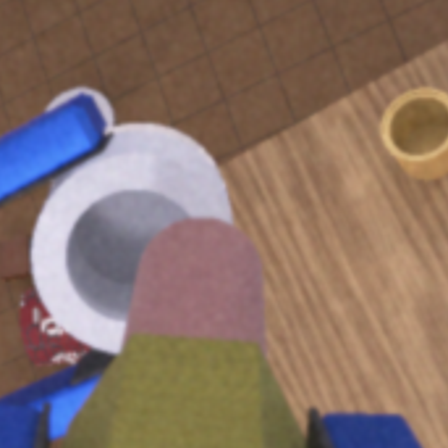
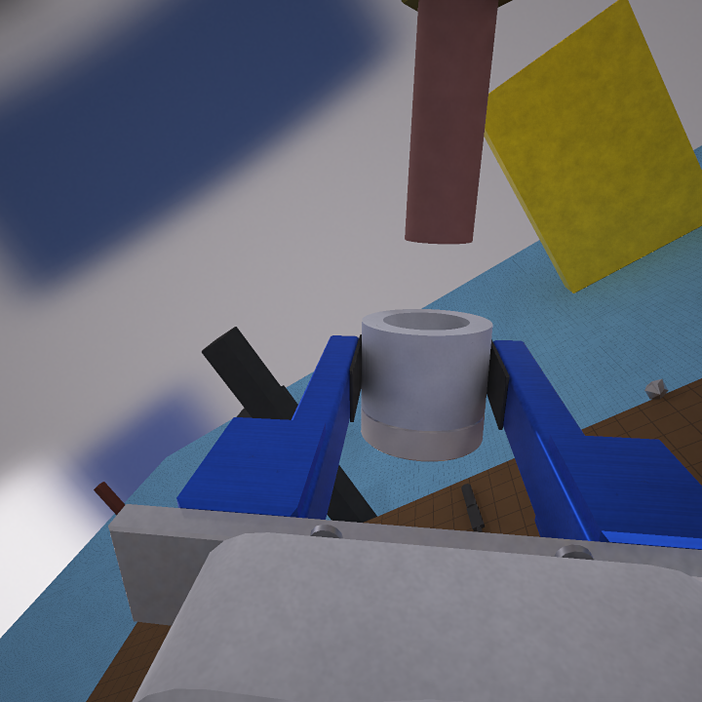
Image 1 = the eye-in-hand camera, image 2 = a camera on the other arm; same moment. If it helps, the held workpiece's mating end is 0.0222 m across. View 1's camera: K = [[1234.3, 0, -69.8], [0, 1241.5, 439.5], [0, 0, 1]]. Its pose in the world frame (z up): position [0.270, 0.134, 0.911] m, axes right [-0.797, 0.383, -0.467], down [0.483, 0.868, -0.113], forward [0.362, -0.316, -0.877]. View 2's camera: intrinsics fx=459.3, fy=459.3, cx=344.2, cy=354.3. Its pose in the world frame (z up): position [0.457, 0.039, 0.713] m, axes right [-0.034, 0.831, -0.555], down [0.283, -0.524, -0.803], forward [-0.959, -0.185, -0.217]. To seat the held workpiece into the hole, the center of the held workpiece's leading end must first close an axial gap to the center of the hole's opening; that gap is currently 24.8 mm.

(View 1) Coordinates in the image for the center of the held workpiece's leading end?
[199, 276]
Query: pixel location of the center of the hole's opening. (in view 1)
[133, 257]
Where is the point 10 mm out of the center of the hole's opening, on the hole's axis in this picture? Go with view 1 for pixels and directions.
[131, 270]
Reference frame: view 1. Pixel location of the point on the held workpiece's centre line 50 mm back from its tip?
[190, 385]
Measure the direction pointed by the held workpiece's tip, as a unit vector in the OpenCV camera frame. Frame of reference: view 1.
[0.22, -0.43, 0.87]
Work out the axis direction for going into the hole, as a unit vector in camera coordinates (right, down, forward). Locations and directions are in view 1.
[0.17, -0.38, 0.91]
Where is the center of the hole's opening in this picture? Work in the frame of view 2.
[425, 320]
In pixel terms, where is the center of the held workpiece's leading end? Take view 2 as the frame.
[438, 240]
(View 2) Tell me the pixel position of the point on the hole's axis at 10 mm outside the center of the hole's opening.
[427, 289]
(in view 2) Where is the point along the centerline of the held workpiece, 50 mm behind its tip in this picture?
[452, 66]
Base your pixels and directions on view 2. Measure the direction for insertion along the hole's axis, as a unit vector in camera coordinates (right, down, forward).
[0.00, 0.96, 0.28]
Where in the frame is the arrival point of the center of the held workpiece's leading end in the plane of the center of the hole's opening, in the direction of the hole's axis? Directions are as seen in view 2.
[434, 313]
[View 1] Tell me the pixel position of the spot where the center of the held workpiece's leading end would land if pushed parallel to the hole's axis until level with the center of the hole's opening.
[196, 243]
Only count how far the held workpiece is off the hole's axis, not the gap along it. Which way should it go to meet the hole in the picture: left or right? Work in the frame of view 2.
Left
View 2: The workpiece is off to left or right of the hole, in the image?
Right
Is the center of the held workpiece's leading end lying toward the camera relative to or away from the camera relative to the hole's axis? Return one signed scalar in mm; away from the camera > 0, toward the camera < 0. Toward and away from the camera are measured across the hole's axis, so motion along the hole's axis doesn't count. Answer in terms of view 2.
13
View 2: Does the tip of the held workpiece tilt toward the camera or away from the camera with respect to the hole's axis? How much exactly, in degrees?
Away, 4°
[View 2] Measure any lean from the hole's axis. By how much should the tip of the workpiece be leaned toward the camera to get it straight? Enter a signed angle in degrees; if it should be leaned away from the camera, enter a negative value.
4°
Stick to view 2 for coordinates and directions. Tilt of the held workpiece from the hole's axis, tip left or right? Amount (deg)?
Left, 2°
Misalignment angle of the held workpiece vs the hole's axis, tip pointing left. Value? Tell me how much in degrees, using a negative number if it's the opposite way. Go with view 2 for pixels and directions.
2
